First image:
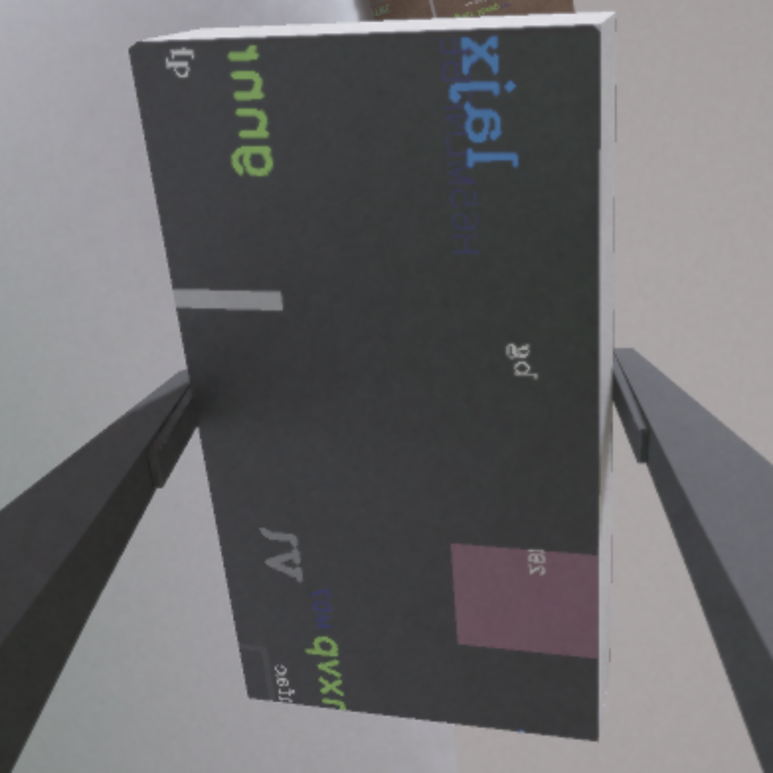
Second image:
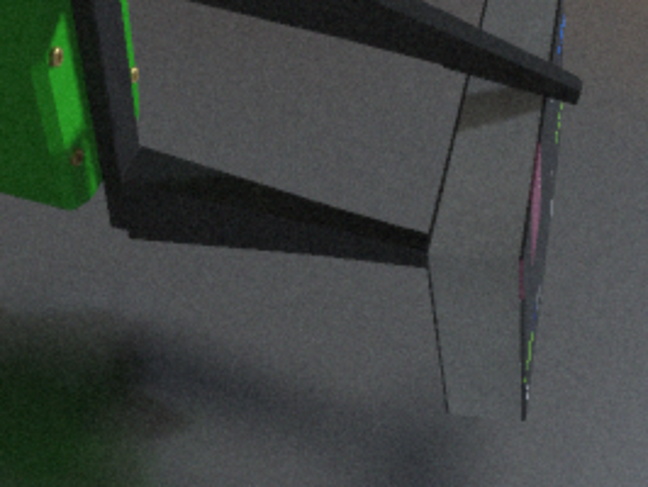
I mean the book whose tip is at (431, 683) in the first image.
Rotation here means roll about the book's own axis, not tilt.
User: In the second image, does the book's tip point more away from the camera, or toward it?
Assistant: Toward
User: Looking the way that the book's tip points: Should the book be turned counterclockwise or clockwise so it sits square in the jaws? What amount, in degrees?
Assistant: Counterclockwise, 14°
